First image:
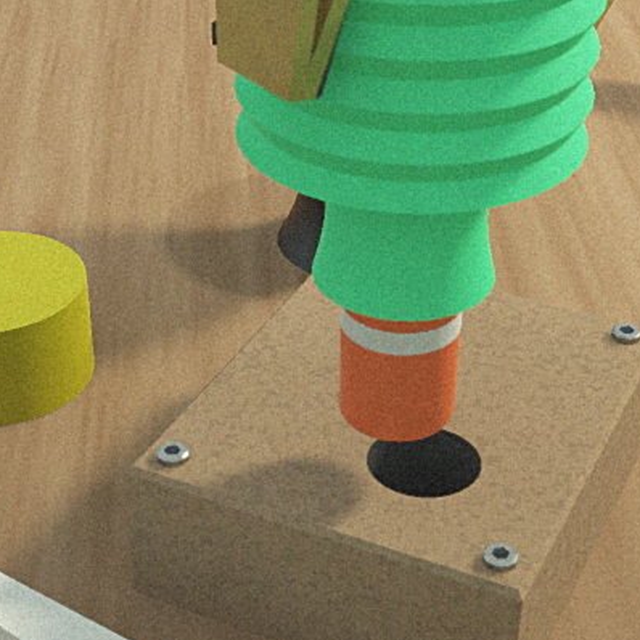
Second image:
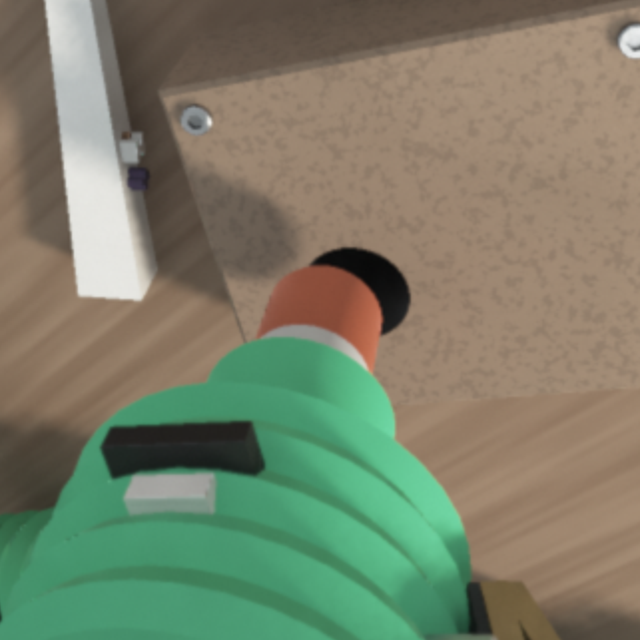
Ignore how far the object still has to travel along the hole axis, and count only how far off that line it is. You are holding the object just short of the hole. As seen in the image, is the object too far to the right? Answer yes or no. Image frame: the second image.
No
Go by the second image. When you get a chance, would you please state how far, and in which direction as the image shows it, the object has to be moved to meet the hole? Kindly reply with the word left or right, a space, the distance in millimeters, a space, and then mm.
right 3.9 mm
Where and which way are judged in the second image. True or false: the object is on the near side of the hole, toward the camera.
True
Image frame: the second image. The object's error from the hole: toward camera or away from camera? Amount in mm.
Toward camera, 2.8 mm.
